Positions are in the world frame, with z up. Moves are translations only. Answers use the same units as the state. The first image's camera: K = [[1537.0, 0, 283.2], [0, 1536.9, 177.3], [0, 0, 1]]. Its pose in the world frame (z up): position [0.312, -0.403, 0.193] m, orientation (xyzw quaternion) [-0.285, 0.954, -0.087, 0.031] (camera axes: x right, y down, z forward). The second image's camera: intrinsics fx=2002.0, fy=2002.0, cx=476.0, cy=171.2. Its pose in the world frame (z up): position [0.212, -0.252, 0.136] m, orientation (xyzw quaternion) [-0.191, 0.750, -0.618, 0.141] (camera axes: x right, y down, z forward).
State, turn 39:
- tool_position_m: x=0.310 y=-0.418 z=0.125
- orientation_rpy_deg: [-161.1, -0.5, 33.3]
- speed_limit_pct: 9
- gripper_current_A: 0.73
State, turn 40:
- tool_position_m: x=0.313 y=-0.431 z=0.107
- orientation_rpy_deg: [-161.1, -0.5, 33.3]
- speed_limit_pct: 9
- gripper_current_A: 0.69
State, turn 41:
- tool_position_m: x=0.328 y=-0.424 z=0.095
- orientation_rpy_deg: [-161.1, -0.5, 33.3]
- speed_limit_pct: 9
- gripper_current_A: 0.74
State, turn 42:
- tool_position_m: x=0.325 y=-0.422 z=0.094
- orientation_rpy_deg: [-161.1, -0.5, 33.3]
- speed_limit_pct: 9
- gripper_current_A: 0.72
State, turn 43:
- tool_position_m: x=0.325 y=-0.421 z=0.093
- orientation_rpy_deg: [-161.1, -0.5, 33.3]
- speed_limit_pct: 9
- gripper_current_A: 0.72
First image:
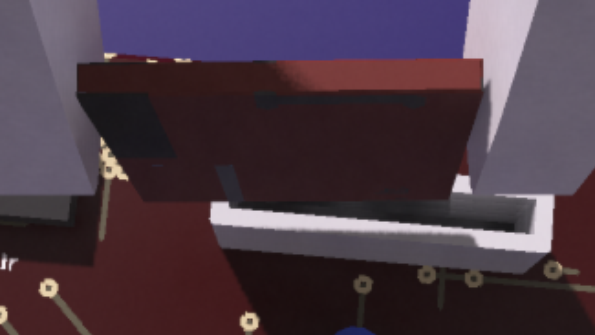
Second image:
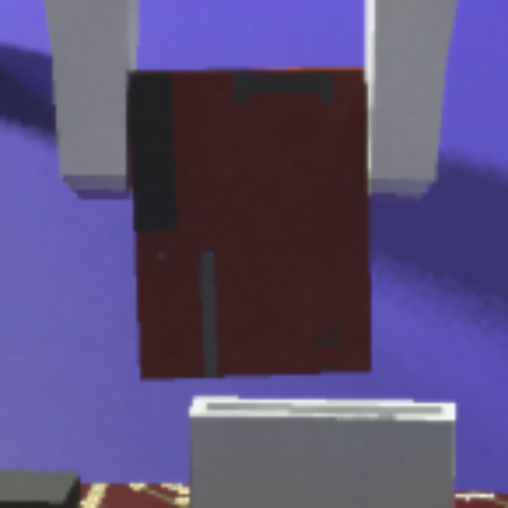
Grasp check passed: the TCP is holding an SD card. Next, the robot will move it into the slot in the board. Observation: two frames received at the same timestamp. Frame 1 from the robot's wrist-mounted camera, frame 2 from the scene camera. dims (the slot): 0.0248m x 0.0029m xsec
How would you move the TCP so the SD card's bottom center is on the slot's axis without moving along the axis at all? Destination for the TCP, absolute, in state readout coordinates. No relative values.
x=0.319 y=-0.424 z=0.093
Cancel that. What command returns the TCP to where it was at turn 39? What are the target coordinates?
x=0.310 y=-0.418 z=0.125
